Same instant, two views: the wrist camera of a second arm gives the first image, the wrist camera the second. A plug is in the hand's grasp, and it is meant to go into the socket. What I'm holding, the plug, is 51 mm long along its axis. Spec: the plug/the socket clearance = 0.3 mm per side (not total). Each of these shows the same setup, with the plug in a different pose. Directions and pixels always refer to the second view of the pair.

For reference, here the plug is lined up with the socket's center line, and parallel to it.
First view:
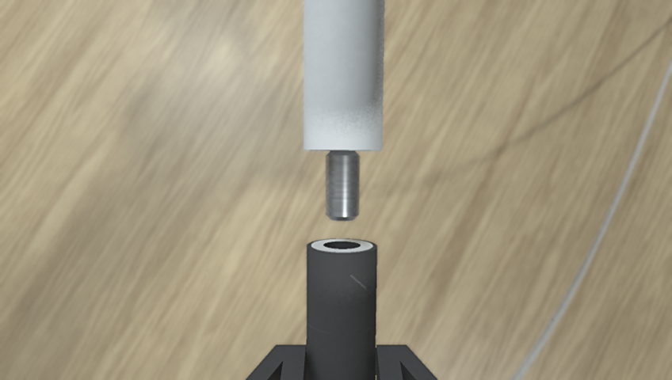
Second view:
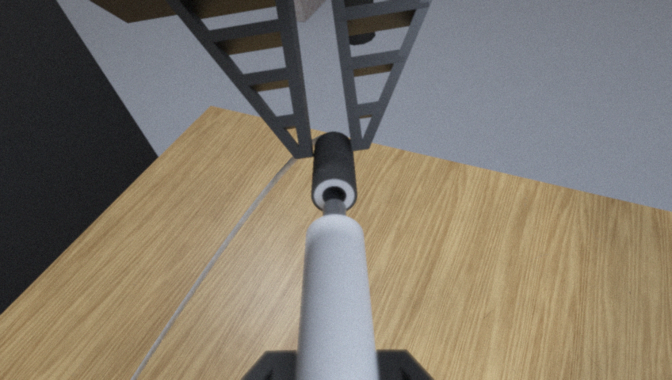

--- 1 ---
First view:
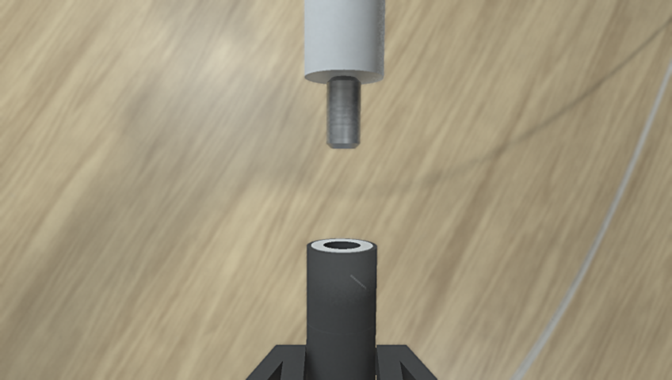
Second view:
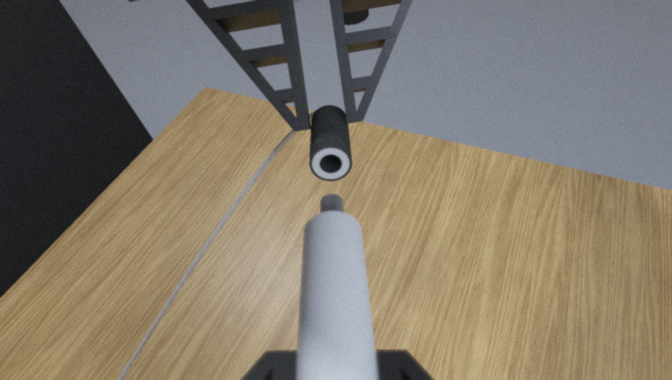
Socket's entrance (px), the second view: [330, 163]
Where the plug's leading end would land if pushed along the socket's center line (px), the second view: [330, 164]
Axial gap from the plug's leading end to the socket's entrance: 0.0154 m

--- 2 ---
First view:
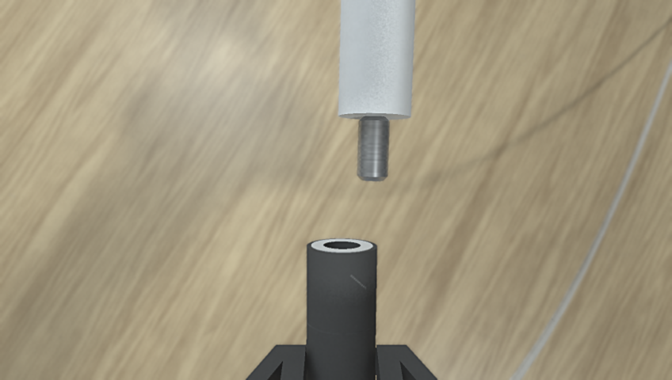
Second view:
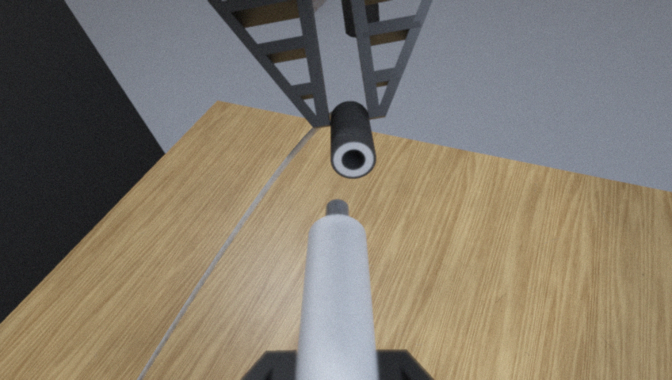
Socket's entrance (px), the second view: [353, 159]
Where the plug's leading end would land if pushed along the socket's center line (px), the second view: [336, 182]
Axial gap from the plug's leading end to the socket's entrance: 0.0101 m

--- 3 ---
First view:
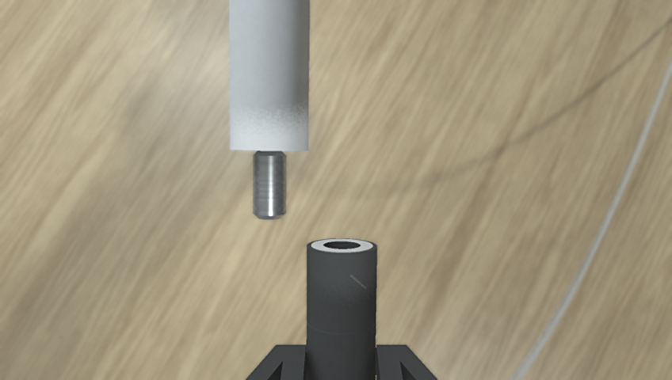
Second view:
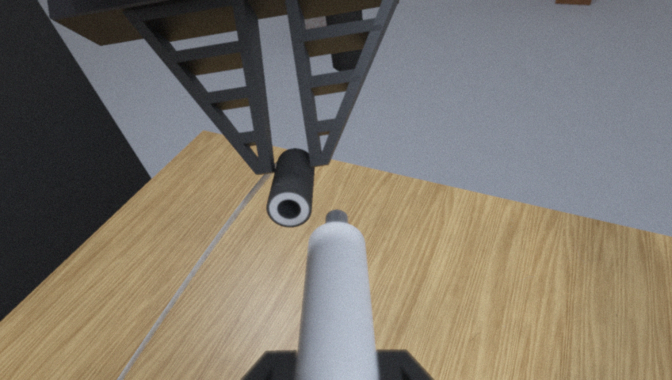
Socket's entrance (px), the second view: [289, 209]
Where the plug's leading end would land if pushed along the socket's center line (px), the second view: [336, 207]
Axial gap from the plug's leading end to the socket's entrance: 0.0041 m
